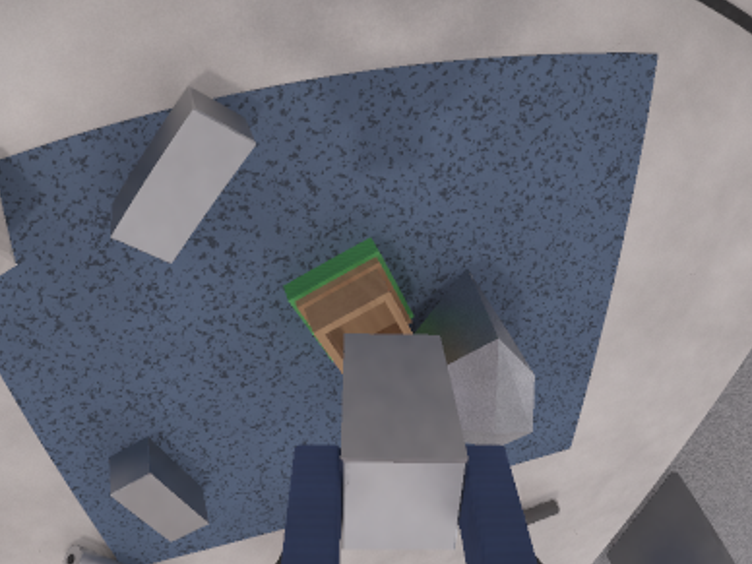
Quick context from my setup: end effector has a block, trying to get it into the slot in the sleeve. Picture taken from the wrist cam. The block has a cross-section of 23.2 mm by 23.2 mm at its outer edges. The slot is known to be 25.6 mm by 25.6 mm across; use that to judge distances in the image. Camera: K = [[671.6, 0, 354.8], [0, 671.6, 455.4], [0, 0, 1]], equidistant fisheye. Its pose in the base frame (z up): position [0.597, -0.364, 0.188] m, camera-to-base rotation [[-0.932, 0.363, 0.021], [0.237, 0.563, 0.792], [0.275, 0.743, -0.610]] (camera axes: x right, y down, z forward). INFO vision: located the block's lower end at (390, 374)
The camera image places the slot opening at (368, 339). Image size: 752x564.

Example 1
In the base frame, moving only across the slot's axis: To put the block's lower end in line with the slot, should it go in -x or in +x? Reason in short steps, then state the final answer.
Move right ≈ -1.7 mm, along [-1.00, -0.09, 0.00]
Move away from the camera ≈ 54.1 mm, along [-0.09, 1.00, 0.00]
x: -1.7 × -1.0 + 54.1 × -0.09 = -3.2 mm
So: -x
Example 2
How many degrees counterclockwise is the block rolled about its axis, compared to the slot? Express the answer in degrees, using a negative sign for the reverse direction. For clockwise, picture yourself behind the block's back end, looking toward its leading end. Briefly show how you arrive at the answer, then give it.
Across its leading end, its midline runs from (346, 373) to (433, 374)
Matched to the slot, that would run from (351, 390) to (430, 357)
So it's rolled about 27° clockwise
So: -27
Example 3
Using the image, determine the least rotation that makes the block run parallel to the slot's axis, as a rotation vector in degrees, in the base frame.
[-17, -12, 0]
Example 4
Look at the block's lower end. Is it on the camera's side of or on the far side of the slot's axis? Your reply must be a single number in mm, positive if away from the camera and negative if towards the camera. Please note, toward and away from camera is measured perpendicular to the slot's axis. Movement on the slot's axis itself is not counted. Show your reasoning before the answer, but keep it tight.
Leading end at (390, 374), slot at (368, 339)
Gap along the axis ≈ 72.0 mm
Pushed straight in, it lands at (321, 230)
Its miss has a component of 117.6 px towards the camera
Scale that way ≈ 2.17 px/mm
Offset = 117.6 / 2.17 = 54.2 mm
So: -54.2
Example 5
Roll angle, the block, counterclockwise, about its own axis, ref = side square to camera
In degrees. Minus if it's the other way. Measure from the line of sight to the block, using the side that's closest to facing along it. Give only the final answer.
-7
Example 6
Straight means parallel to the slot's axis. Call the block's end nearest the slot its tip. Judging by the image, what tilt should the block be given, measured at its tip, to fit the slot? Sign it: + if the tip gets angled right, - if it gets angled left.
-10°
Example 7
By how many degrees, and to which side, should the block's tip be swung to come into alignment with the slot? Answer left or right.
10 degrees, left
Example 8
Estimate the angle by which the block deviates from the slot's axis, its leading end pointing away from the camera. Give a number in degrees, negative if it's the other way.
18
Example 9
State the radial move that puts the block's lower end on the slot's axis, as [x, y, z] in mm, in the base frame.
[-3.3, 54.0, 0.0]
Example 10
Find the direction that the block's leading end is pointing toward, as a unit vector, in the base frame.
[-0.20, 0.29, -0.93]
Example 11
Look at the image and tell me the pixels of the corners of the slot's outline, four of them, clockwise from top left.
(324, 334), (385, 301), (408, 343), (352, 373)
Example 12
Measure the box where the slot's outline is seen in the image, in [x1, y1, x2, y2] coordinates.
[324, 301, 408, 373]
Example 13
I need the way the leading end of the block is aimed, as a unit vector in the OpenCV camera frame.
[0.00, -0.60, 0.80]
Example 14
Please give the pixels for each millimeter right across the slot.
2.6
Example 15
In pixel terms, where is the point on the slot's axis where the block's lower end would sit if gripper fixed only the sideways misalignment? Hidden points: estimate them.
(433, 483)
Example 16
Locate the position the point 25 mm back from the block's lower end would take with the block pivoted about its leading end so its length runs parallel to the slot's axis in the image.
(424, 447)
